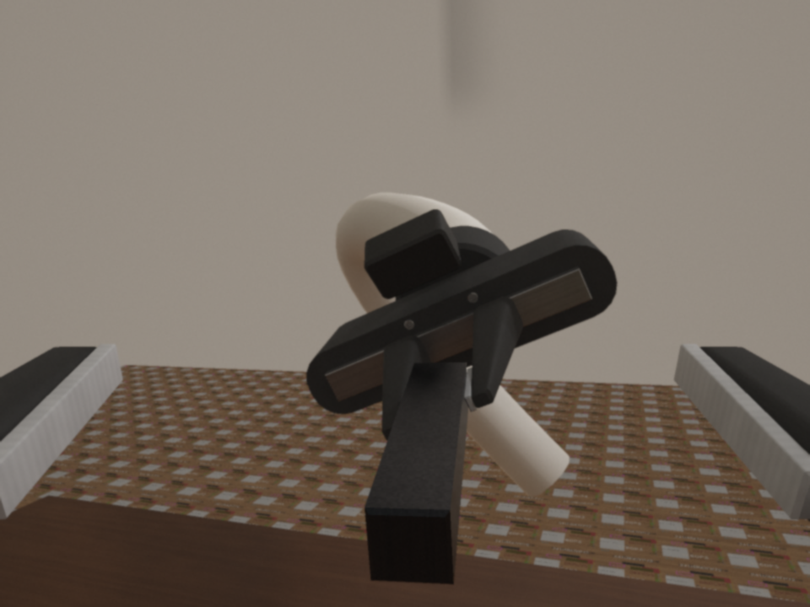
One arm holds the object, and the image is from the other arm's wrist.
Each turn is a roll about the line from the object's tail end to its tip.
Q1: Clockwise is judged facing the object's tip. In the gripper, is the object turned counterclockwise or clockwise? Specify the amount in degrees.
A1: Clockwise, 22°
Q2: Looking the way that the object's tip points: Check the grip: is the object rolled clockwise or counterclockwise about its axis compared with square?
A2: Counterclockwise
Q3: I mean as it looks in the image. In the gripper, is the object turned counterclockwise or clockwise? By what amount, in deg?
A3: Clockwise, 22°
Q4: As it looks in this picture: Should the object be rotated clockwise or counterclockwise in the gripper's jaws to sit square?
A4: Counterclockwise
